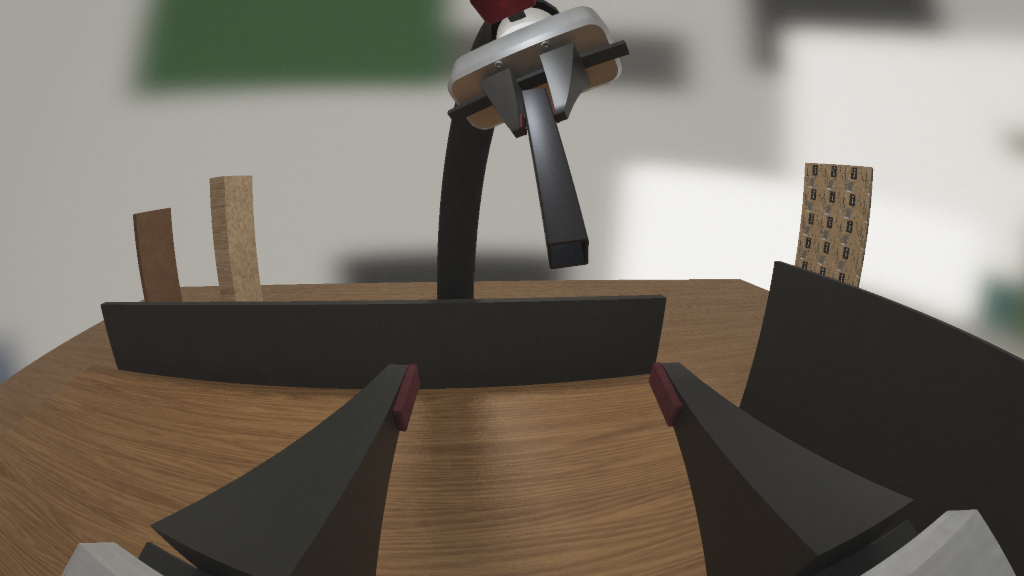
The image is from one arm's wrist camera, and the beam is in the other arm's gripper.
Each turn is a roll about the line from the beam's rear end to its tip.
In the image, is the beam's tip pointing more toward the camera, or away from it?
Toward
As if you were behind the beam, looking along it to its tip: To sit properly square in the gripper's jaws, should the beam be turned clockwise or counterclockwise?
Clockwise
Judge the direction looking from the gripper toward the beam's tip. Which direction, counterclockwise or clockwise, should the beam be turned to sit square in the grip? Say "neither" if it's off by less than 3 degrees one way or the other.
Clockwise
